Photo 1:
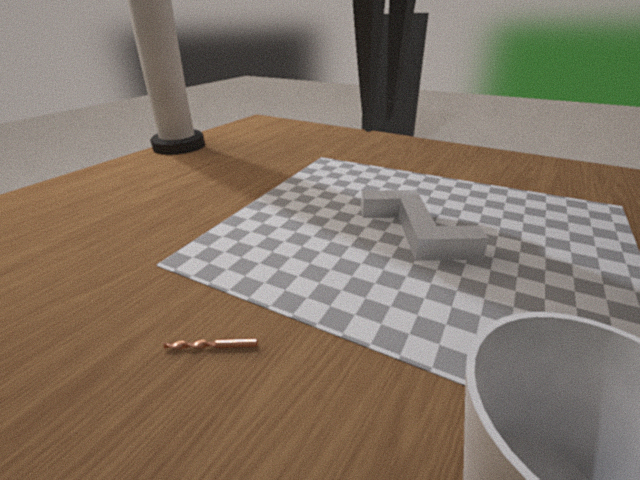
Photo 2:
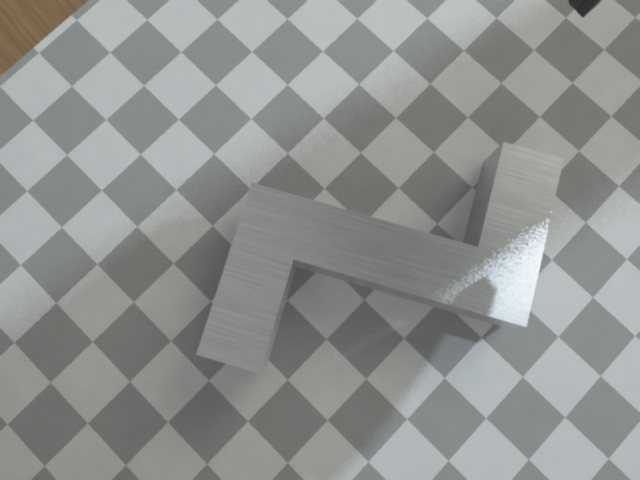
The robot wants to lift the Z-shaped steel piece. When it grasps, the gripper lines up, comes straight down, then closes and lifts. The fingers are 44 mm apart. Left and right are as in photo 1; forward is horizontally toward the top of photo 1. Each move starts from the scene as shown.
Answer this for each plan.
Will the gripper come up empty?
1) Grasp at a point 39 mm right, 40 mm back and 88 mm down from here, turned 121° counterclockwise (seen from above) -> No.
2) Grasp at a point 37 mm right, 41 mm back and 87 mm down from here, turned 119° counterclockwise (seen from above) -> No.
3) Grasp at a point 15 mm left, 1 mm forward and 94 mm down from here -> Yes.
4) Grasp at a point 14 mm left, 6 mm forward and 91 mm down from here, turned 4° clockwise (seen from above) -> Yes.
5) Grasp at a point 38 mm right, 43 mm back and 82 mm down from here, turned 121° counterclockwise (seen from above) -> No.
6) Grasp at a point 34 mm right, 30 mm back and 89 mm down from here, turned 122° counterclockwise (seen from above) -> No.
